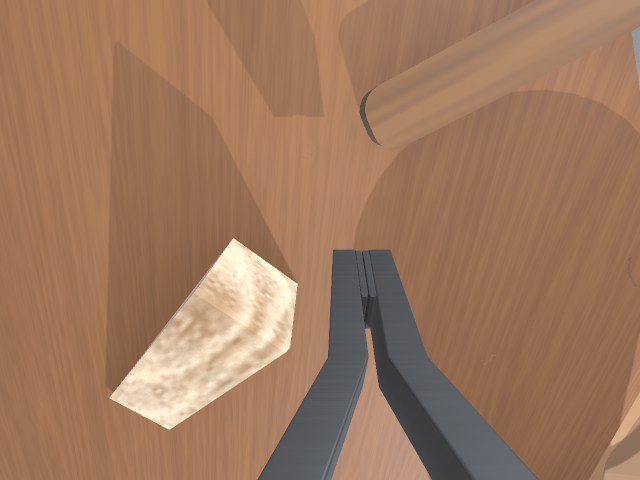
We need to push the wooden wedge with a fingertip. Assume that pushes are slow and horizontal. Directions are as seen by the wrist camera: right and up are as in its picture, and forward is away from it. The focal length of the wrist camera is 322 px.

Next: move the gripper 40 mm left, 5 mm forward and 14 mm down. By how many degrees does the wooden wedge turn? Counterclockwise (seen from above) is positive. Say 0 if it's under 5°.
11

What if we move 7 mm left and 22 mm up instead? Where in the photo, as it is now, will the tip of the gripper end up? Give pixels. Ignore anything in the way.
(332, 187)

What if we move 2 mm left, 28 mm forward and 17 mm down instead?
(343, 309)
